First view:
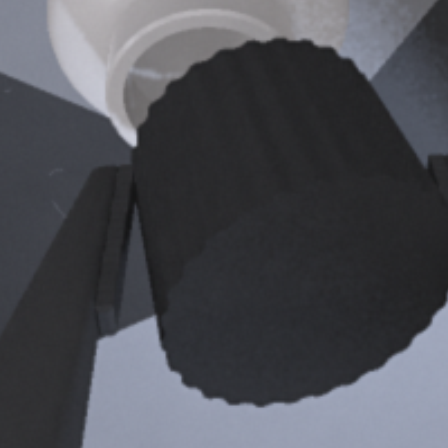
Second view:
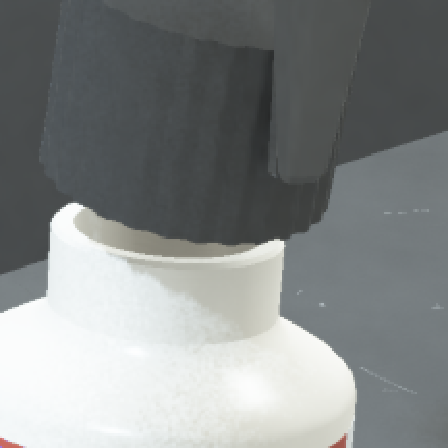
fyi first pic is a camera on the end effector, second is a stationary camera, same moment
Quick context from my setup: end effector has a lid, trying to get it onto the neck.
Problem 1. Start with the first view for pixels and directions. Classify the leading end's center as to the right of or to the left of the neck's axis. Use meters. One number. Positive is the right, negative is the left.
0.006

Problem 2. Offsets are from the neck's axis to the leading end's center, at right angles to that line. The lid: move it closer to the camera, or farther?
Closer

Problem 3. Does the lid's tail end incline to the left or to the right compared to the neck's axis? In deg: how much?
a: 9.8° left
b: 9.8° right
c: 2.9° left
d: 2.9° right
b

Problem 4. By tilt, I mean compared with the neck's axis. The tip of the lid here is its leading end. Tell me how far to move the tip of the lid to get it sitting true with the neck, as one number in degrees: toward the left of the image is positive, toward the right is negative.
-9.8°
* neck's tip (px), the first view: (206, 95)
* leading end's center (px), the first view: (258, 144)
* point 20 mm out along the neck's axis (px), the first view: (212, 207)
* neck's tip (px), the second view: (169, 227)
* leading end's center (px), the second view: (185, 178)
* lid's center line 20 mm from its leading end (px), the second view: (213, 18)
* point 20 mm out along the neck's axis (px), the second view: (180, 63)
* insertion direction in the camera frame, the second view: [-0.14, 0.92, 0.37]
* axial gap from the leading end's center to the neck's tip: 0.008 m
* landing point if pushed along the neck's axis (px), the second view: (180, 245)
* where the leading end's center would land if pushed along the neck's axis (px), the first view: (253, 103)
